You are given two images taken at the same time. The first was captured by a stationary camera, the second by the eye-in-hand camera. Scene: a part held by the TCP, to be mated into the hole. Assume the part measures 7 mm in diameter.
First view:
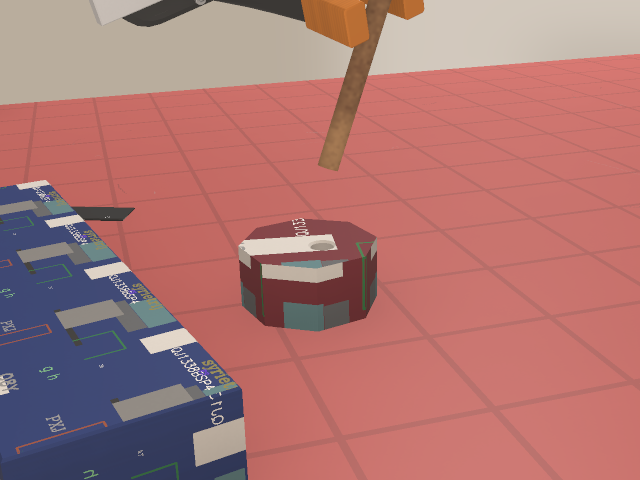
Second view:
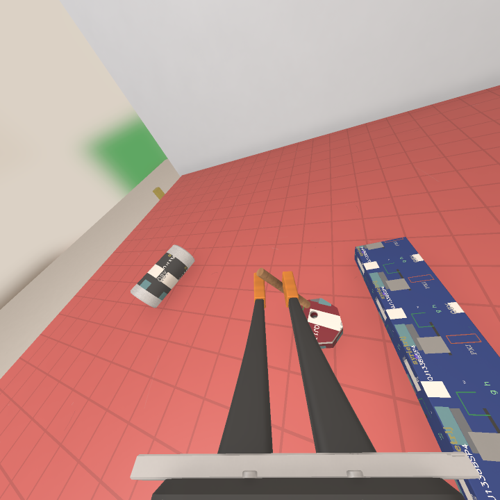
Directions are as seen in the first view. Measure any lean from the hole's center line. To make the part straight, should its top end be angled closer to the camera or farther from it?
It should be angled closer to the camera.

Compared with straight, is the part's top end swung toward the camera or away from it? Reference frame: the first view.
The top end is swung away from the camera.

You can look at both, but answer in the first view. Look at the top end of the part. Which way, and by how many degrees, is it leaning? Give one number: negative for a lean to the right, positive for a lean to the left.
-19°

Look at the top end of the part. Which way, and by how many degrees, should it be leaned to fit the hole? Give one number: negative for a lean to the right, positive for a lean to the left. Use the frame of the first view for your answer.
+19°

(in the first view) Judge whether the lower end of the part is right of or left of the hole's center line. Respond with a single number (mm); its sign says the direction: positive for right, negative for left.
2.5

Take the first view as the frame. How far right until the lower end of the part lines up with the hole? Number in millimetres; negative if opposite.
-2.5

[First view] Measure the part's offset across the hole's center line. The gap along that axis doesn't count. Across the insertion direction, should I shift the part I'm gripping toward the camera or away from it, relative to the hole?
I should shift it toward the camera.

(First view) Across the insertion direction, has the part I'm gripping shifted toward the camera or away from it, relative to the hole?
It has shifted away from the camera.
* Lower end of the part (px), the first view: [327, 167]
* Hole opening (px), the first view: [322, 245]
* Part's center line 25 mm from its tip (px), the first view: [350, 94]
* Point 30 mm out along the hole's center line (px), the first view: [319, 159]
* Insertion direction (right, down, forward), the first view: [0.03, 0.93, 0.36]
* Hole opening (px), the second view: [313, 314]
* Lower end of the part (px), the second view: [307, 304]
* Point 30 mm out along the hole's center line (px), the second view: [310, 301]
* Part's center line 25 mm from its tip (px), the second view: [292, 294]
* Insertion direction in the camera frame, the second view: [0.35, 0.64, 0.69]
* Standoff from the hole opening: 26.5 mm
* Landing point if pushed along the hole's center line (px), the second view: [310, 315]
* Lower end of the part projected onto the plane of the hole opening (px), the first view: [329, 242]
